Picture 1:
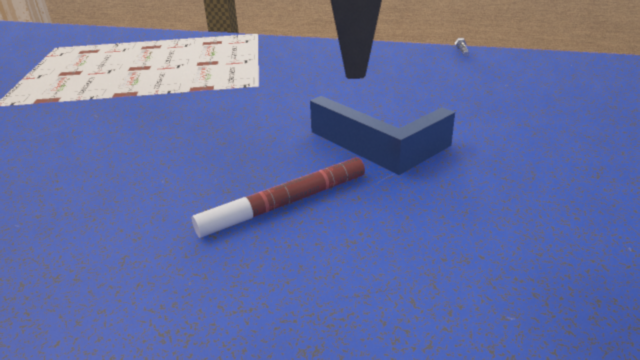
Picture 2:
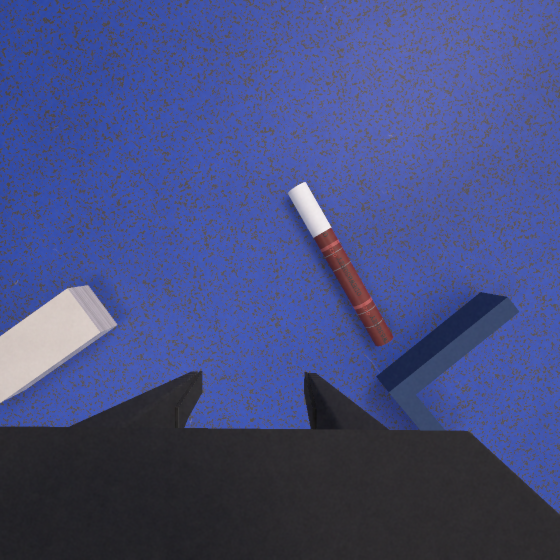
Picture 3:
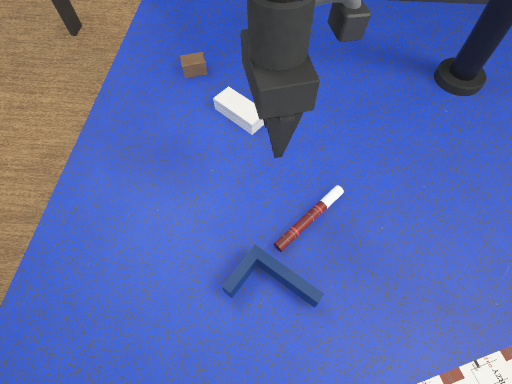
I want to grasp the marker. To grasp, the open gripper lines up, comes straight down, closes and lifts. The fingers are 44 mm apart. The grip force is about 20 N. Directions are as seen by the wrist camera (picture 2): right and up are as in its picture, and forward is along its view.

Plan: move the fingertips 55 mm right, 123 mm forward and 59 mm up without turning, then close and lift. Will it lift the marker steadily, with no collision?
Yes

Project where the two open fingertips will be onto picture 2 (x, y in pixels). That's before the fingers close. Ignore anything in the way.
(307, 261) and (362, 261)

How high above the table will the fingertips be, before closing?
6 mm

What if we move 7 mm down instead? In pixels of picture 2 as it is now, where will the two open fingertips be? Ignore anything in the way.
(203, 396) and (305, 397)

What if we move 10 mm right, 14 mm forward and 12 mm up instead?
(230, 347) and (322, 348)

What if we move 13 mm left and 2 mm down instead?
(172, 385) and (273, 386)

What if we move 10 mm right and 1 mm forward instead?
(226, 380) and (327, 381)
